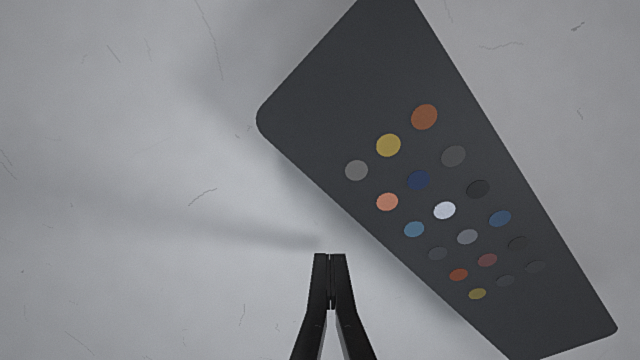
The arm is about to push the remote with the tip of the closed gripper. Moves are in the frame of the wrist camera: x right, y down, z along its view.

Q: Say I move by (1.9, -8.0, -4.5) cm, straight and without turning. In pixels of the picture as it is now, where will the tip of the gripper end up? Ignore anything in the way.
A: (404, 19)

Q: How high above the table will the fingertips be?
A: 0.8 cm

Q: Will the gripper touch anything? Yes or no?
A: Yes
